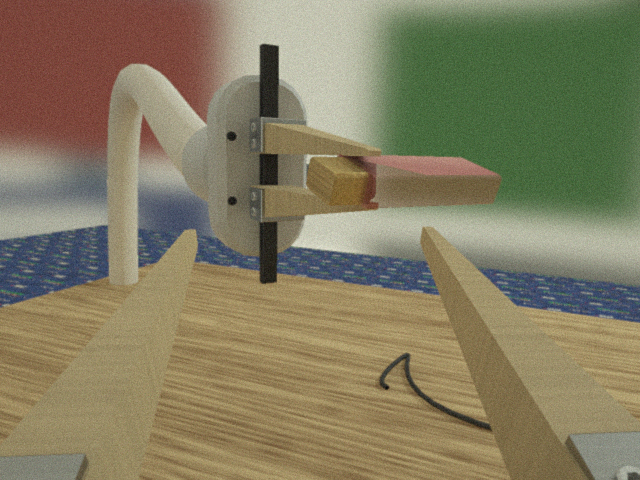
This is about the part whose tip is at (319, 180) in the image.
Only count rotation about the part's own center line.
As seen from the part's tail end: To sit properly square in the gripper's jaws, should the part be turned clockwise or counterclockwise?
Clockwise
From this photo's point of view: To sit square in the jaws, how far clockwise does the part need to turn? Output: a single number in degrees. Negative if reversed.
-17
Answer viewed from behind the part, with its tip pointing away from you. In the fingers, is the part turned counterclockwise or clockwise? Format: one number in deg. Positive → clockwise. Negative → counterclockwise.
-17
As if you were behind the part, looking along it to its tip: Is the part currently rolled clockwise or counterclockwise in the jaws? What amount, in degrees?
17° counterclockwise
